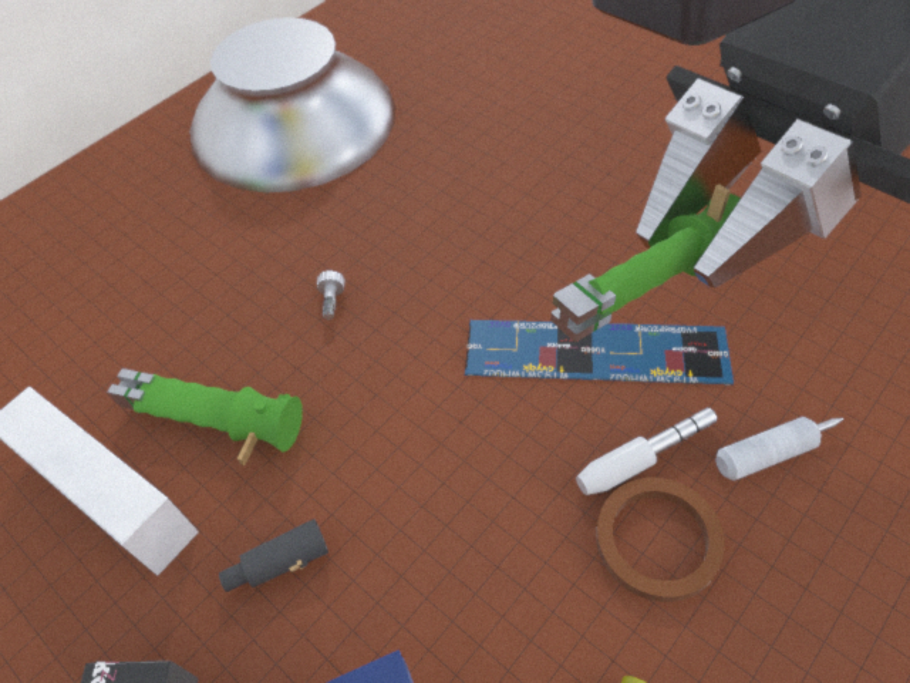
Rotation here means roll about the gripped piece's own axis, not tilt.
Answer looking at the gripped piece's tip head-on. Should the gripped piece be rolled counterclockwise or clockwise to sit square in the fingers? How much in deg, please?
5.4 degrees counterclockwise
